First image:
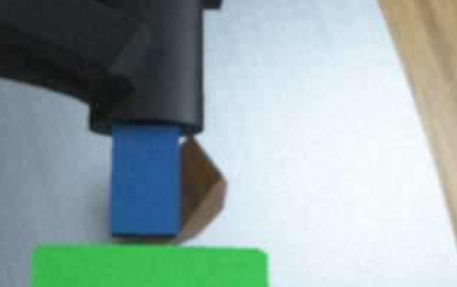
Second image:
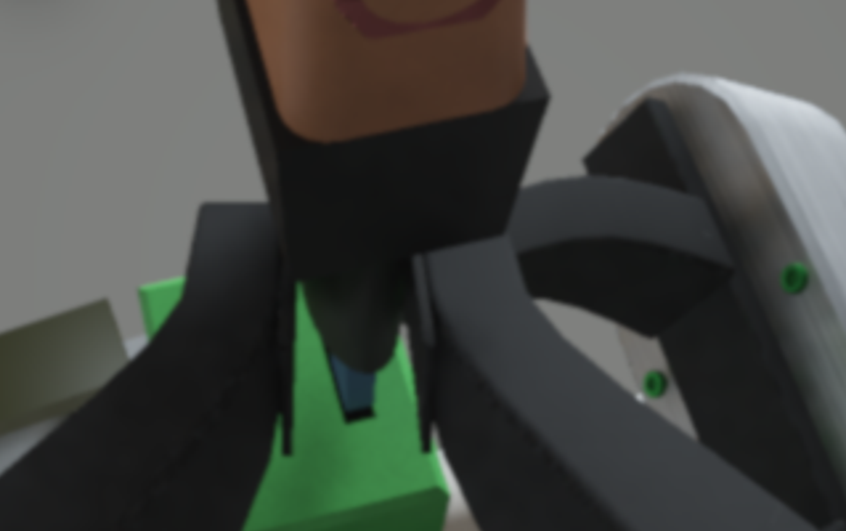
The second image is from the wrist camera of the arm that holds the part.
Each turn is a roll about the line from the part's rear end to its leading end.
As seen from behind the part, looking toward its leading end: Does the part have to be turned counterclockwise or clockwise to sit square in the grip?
clockwise
